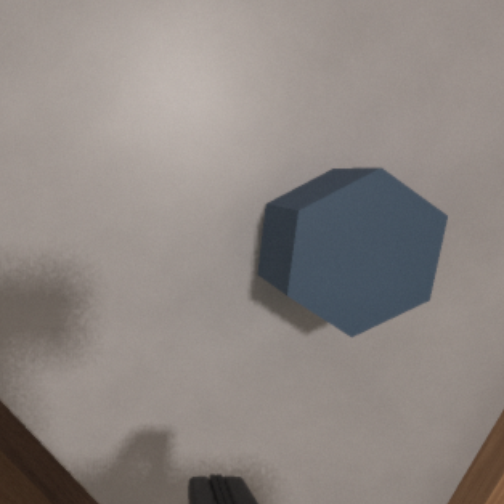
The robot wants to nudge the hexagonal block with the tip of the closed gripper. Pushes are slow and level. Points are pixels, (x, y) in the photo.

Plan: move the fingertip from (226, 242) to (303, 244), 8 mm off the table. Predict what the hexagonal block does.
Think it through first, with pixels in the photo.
In the photo, it goes mostly right.
The center of mass is at (341, 248). Projected to the push's height, it's at (329, 244).
The push's line passes through the center of mass.
Pushing right, through the center of mass, slides it with almost no turn.
Answer: It slides along with almost no turn.
